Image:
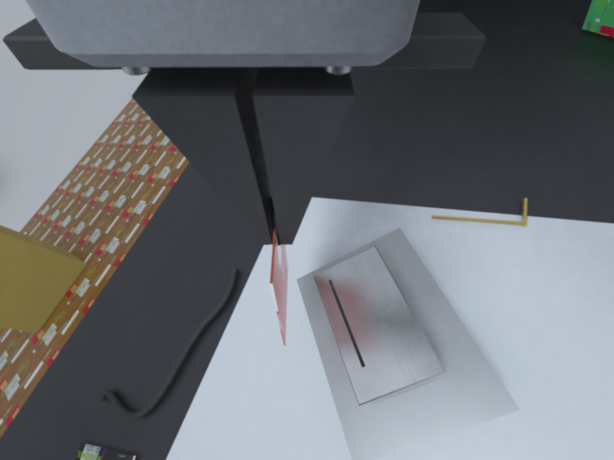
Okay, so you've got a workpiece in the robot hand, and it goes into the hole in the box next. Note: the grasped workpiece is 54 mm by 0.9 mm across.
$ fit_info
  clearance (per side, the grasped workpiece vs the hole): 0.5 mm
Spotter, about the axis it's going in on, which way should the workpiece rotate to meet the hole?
Counterclockwise

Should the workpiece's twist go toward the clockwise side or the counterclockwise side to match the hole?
counterclockwise

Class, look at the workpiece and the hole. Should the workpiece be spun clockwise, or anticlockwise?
anticlockwise

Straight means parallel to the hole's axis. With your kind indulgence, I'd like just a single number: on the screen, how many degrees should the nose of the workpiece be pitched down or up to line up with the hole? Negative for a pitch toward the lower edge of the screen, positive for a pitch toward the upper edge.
+5°

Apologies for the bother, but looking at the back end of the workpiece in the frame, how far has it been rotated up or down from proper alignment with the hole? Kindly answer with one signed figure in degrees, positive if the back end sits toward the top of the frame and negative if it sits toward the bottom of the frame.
+5°

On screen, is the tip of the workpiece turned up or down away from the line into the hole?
down

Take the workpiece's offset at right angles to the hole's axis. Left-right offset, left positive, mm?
36 mm

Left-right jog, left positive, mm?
-36 mm

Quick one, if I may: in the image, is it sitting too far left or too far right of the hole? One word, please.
left

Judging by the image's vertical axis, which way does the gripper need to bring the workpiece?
Down

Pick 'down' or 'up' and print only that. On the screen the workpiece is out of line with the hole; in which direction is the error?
up

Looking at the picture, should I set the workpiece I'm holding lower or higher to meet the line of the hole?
lower

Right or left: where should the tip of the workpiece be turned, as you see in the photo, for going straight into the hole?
right

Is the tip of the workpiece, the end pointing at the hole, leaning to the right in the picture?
No
